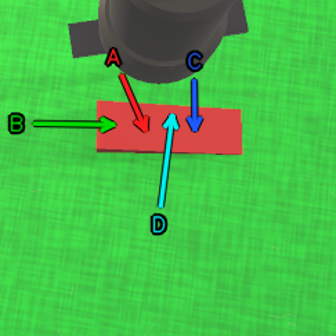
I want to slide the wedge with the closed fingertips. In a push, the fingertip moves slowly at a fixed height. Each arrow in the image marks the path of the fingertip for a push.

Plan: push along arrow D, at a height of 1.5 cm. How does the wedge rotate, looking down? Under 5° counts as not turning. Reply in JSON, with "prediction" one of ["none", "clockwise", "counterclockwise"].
{"prediction": "counterclockwise"}
